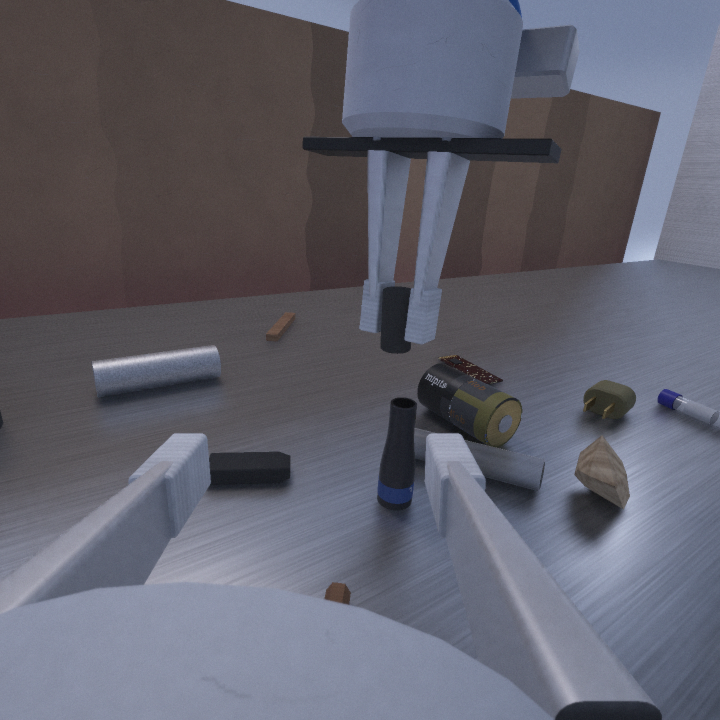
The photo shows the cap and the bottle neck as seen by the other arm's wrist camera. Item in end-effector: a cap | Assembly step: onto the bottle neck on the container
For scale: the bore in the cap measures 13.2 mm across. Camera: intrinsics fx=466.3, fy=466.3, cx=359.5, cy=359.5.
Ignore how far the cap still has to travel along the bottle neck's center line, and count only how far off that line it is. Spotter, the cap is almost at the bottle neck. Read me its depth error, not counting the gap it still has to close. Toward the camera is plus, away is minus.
-36 mm
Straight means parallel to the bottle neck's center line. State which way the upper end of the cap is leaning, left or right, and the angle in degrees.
Left, 2 degrees
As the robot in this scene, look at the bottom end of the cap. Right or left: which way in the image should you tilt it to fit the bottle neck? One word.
left
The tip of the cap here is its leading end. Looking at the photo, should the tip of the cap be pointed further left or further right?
It should be pointed further left.
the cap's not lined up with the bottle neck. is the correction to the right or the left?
to the right
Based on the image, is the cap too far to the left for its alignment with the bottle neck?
Yes
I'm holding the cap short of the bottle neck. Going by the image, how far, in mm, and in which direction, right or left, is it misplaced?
7 mm, left
